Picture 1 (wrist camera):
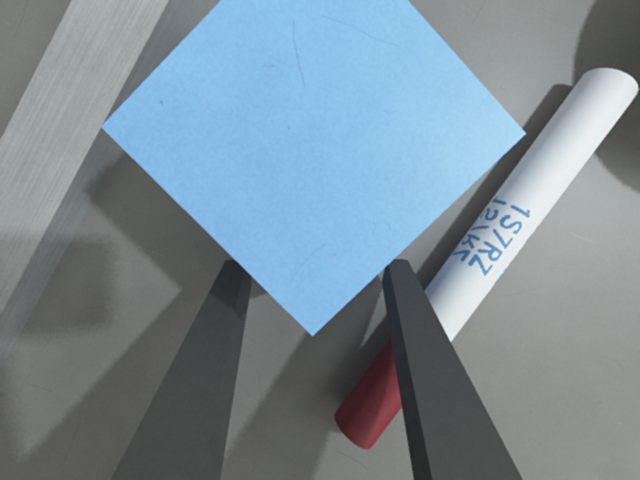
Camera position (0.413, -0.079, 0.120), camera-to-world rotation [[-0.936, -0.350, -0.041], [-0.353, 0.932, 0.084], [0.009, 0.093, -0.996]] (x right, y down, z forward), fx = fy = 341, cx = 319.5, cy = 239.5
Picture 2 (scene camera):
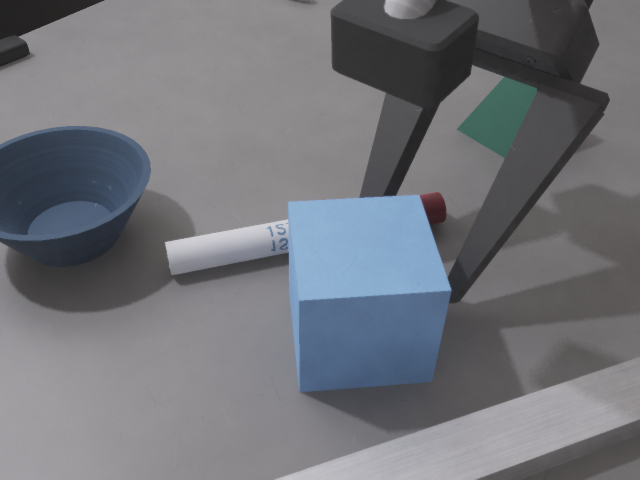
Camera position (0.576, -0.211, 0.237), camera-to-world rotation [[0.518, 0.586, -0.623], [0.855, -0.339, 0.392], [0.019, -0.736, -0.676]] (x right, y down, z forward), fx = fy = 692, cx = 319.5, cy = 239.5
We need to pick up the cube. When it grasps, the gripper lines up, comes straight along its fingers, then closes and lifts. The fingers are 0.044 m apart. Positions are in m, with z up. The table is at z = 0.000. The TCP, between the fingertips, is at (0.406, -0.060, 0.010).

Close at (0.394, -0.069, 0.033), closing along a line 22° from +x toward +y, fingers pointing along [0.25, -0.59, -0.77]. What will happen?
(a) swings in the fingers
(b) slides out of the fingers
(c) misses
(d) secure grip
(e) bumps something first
e
